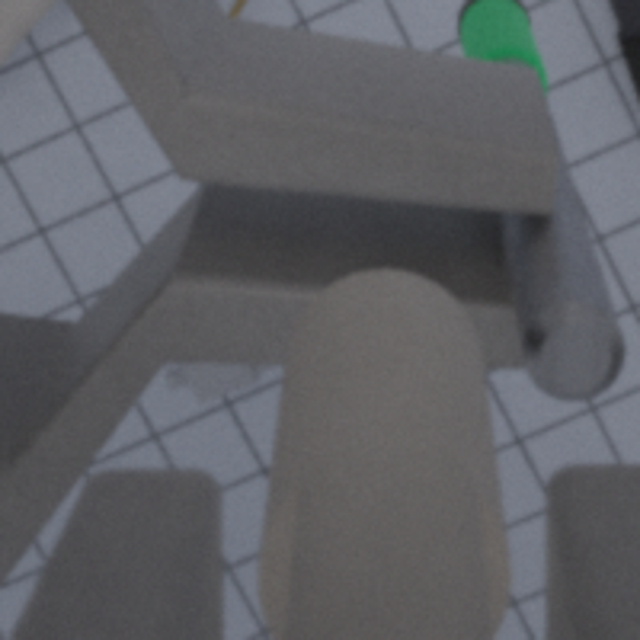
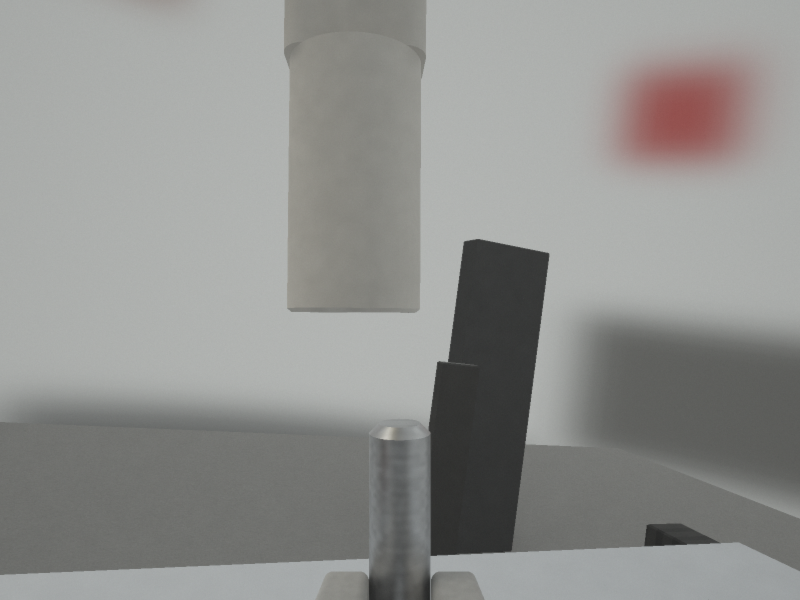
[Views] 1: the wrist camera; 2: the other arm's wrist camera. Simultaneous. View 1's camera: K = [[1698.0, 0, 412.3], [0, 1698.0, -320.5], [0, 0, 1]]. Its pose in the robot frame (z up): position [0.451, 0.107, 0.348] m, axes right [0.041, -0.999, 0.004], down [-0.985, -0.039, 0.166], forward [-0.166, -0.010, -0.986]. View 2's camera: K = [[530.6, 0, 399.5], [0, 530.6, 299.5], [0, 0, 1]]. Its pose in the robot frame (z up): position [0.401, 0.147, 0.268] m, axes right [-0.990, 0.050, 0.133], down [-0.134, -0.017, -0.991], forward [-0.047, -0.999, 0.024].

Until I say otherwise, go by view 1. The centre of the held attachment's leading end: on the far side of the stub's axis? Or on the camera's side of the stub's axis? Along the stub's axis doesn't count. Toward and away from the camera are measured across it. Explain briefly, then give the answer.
View 1: leading end at (383, 364), stub at (575, 358)
View 2: leading end at (354, 312), stub at (399, 423)
Let g be the gap along the axis, d the offset away from view 1's camera, and s the offset to the right in view 1
s ≈ -10.4 mm
In view 1 it looks -1.9 mm out along the axis: 0.41 g + 0.91 d + 0.11 s = -1.9
In view 2 it looks 8.3 mm out along the axis: 0.98 g + 0.04 d + 0.2 s = 8.3
Solving: g = 10.8 mm, d = -5.7 mm
=> camera's side
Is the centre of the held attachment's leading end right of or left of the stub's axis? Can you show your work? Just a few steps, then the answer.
Leading end at (383, 364), stub at (575, 358)
Gap along the axis ≈ 10.9 mm
Pushed straight on, it lands at (385, 282)
Its miss has a component of 179.8 px left
Scale that way ≈ 17.37 px/mm
Offset = 179.8 / 17.37 = 10.4 mm
=> left
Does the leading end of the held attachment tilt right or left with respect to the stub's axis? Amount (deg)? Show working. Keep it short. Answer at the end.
Leading end at (383, 364)
20 mm back along its center line: (384, 589)
If it were straight, that would be at (380, 586)
The difference has a component of 3.5 px right
At about 25.44 px/mm, that's 3.5 / 25.44 = 0.1 mm
Its back end leans asin(0.1 / 20) = 0° that way
=> 0 degrees
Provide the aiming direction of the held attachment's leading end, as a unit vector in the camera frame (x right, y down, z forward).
[-0.02, -0.04, 1.00]
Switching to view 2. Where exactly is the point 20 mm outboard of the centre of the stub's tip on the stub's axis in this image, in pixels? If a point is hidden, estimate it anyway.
(399, 219)
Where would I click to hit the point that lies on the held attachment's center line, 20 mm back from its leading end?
(356, 55)
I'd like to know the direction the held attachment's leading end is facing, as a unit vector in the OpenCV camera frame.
[-0.01, 1.00, -0.03]
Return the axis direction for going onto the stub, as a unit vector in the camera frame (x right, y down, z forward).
[0.00, 1.00, -0.02]
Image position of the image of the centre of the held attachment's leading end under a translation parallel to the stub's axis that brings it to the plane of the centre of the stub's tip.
(354, 454)
